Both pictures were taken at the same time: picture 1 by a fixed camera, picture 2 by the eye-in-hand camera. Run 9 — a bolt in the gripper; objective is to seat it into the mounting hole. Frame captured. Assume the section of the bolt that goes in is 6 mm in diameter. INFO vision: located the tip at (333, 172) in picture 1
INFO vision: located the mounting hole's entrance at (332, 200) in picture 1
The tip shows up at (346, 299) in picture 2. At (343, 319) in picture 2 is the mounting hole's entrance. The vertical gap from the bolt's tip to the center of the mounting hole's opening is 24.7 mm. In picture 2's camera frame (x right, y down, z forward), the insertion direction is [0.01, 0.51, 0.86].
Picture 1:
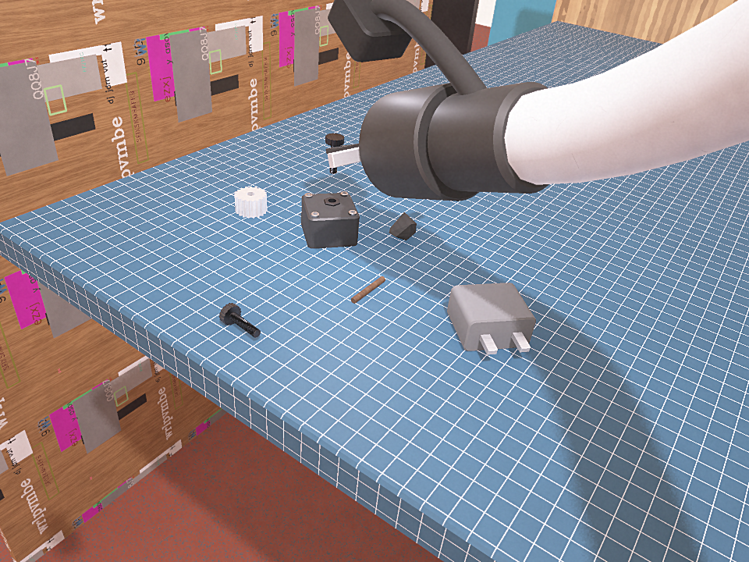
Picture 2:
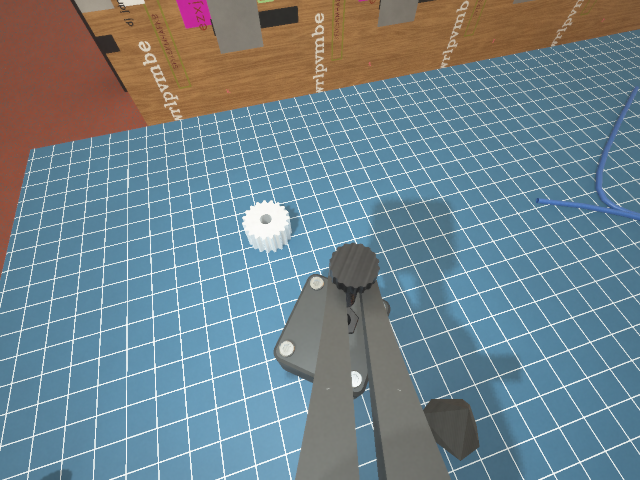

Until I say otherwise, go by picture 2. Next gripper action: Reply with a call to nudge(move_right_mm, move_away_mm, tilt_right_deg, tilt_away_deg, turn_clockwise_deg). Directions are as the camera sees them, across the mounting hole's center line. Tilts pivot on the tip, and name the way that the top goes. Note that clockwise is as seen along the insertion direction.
nudge(0.1, -0.2, 0, 0, 0)
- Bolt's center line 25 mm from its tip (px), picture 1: (334, 142)
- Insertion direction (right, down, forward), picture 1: [-0.08, 0.81, 0.58]
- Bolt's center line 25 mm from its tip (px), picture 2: (353, 270)
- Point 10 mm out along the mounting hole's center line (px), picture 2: (344, 312)
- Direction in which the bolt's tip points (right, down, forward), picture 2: [0.00, 0.51, 0.86]
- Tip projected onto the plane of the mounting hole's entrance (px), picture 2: (343, 319)
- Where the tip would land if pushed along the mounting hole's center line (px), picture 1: (331, 200)
